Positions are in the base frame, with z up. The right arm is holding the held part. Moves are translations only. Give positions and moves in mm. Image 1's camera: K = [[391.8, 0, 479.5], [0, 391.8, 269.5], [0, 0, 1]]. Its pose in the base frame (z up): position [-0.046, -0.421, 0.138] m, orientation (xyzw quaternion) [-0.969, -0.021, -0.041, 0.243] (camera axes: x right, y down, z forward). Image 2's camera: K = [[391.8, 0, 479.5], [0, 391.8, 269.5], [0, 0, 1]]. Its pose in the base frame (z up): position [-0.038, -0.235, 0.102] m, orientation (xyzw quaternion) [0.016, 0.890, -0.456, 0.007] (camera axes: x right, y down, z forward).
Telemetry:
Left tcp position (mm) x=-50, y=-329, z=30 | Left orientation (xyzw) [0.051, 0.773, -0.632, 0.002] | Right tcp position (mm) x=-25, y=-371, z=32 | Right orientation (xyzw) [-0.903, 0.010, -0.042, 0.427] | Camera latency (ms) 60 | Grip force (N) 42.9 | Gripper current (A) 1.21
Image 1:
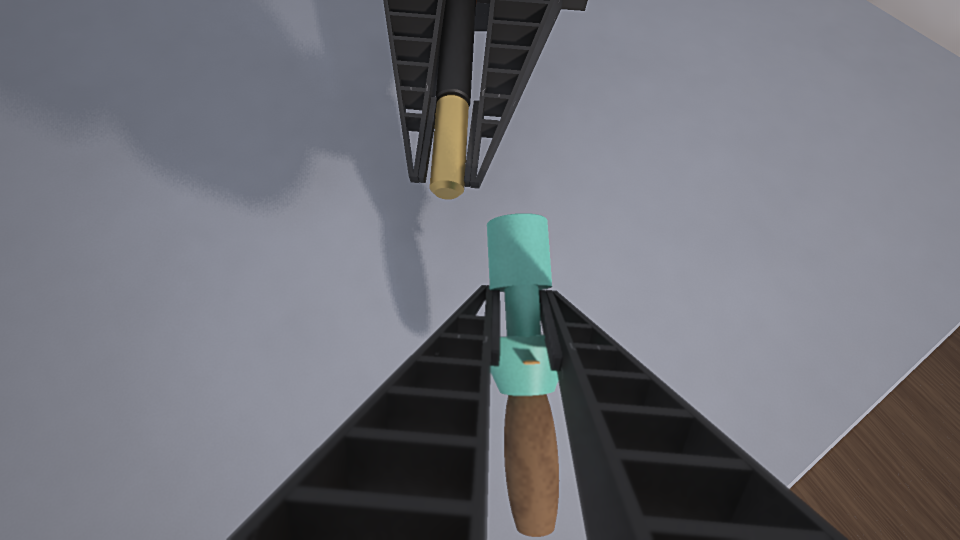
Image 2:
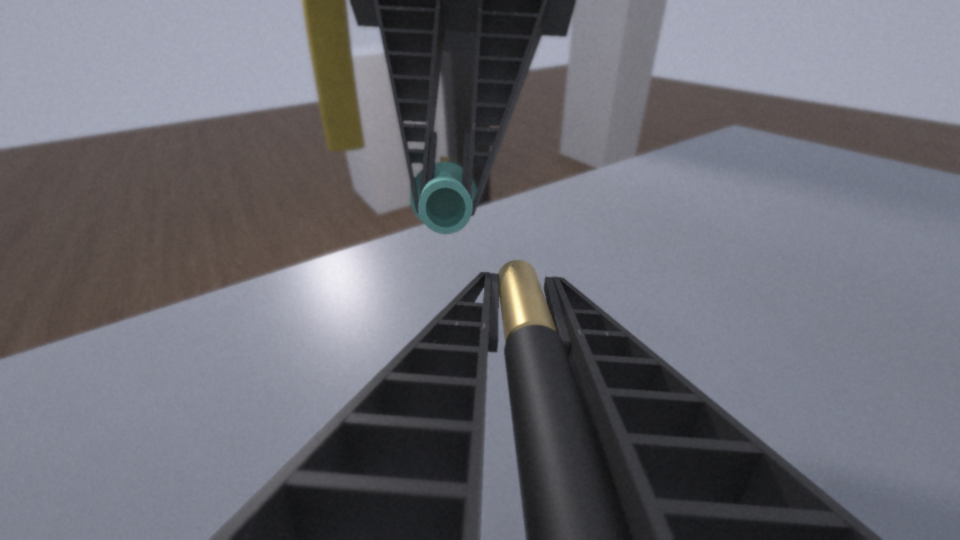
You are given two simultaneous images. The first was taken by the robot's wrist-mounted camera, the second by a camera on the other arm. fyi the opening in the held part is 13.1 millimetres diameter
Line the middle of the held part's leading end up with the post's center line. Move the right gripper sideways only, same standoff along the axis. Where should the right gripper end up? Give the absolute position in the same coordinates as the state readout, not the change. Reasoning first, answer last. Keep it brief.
Now at x=-25, y=-371, z=32
Move by x=-22, y=3, z=-17
x: -25 - 22 = -47
y: -371 + 3 = -368
z: 32 - 17 = 15
So: x=-47, y=-368, z=15
